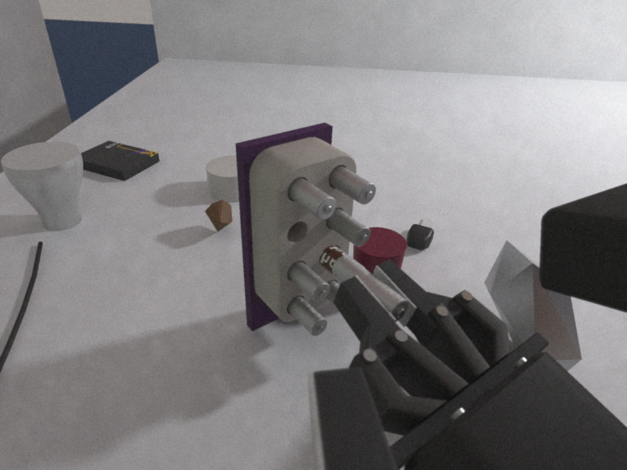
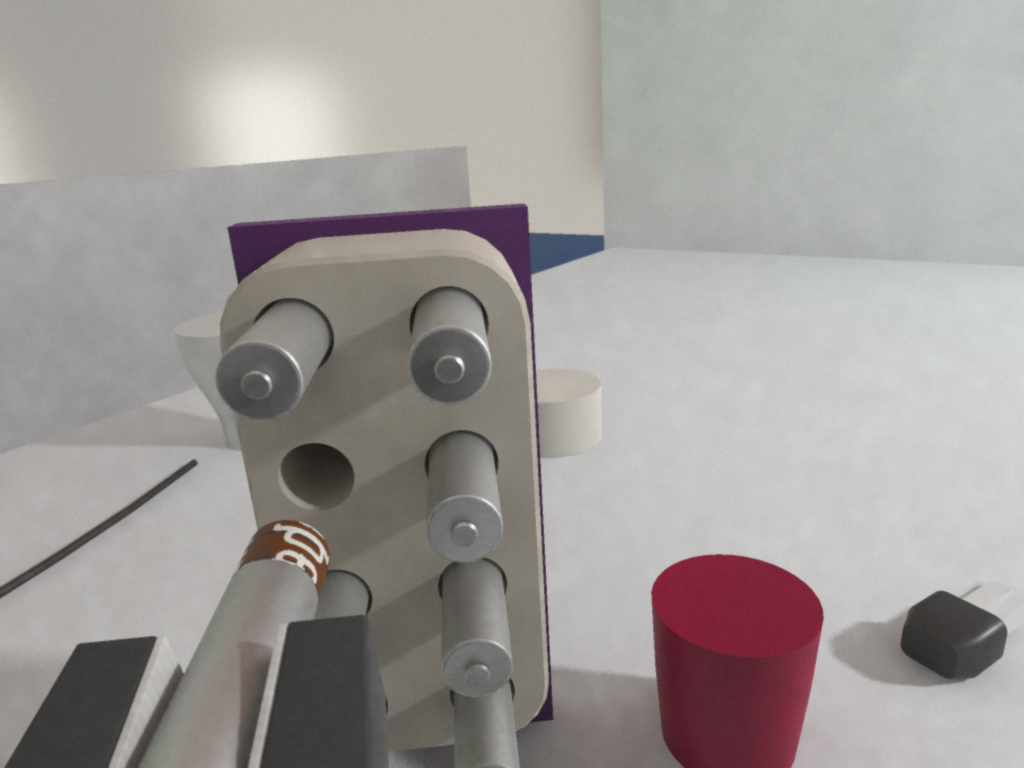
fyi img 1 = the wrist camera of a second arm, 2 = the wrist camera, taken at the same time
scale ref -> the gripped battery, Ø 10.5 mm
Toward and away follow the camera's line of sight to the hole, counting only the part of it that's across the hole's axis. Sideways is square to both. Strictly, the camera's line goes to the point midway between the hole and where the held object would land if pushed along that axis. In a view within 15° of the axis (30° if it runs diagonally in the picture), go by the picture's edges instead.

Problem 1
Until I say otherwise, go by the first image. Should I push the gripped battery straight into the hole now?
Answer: Yes. It's lined up and straight, so guide it straight in.
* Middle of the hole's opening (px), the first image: [297, 232]
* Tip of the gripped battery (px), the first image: [327, 255]
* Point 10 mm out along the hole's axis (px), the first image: [310, 242]
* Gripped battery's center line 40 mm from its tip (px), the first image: [391, 306]
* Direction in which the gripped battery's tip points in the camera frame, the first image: [-0.60, -0.46, 0.65]
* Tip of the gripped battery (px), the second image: [289, 553]
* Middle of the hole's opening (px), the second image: [316, 477]
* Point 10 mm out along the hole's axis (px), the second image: [304, 507]
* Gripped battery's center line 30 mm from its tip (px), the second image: [219, 736]
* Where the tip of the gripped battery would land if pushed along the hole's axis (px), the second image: [319, 475]
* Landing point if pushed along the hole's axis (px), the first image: [298, 231]

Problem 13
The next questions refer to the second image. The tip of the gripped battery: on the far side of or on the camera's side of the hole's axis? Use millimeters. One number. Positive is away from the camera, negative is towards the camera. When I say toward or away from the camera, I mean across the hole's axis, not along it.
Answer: -0.4

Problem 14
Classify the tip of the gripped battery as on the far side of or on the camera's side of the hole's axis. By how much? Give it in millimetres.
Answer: Camera's side, 0.4 mm
